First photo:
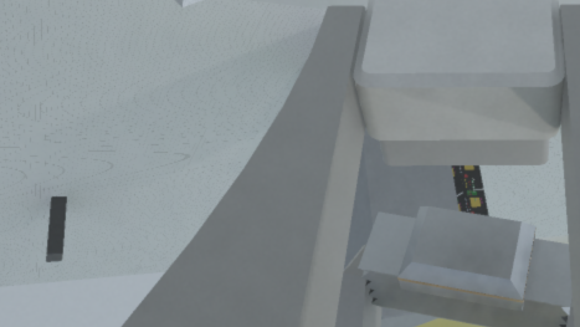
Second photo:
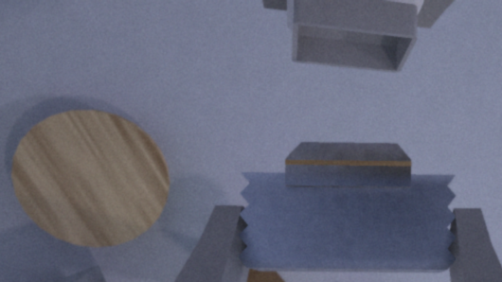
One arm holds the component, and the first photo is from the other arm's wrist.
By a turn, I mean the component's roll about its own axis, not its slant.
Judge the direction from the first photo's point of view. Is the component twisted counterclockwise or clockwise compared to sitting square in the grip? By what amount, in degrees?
0 degrees
